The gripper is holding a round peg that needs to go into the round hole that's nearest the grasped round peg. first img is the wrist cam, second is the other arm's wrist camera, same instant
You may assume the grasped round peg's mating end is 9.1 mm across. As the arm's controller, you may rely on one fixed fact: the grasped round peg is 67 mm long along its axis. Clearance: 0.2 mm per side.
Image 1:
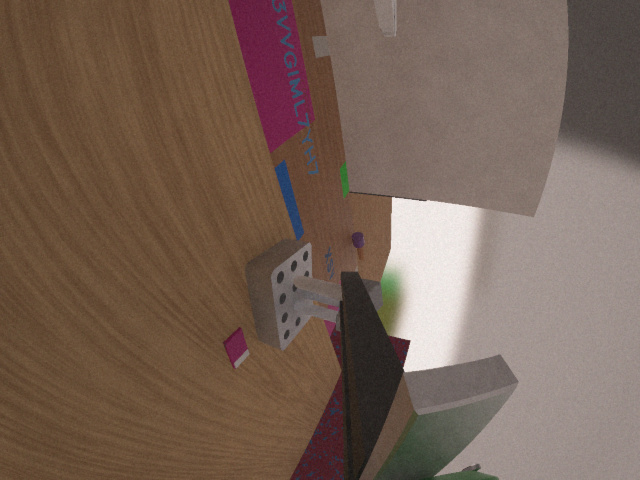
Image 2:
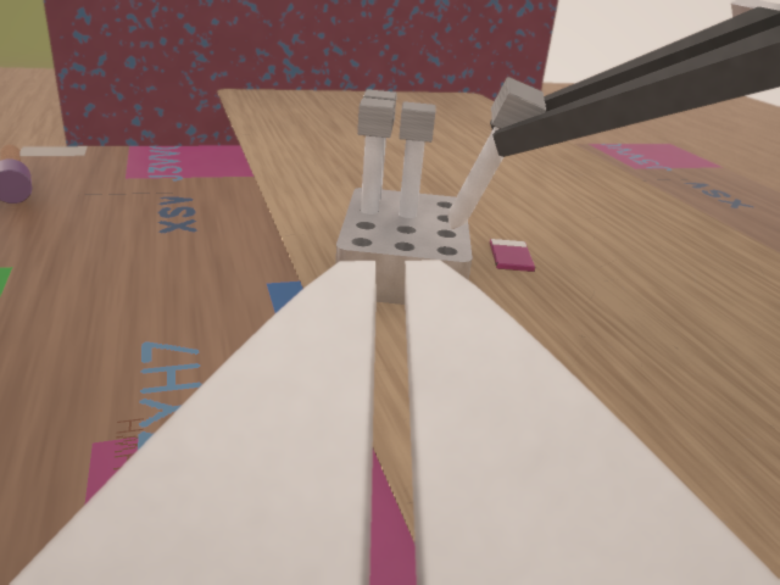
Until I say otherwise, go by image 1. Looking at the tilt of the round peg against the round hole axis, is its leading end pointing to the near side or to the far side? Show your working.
If it were straight, the round peg would be seen about 63° from end-on
It's seen about 42° from end-on
Its tail end leans 63 - 42 = 21° to the near side, so its leading end points to the far side
=> far side
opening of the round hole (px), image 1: (280, 277)
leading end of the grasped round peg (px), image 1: (294, 280)
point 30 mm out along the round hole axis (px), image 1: (317, 287)
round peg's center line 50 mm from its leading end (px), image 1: (350, 294)
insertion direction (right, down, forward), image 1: [-0.90, -0.15, 0.40]
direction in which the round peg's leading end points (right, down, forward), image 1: [-0.72, -0.04, 0.70]
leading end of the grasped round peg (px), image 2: (452, 227)
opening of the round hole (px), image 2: (447, 250)
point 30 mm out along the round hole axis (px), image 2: (456, 187)
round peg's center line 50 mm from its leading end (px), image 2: (505, 130)
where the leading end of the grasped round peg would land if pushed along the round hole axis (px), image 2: (448, 252)
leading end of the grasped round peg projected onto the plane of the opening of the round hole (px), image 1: (279, 276)

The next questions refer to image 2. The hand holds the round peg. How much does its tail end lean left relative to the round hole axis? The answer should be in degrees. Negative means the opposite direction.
-18

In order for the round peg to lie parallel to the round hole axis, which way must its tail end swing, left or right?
left

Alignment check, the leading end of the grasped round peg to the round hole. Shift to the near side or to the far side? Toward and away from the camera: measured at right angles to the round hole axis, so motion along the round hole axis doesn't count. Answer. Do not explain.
far side

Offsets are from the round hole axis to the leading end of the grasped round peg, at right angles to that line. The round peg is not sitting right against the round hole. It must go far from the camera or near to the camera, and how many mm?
Far from the camera, by 1.3 mm.
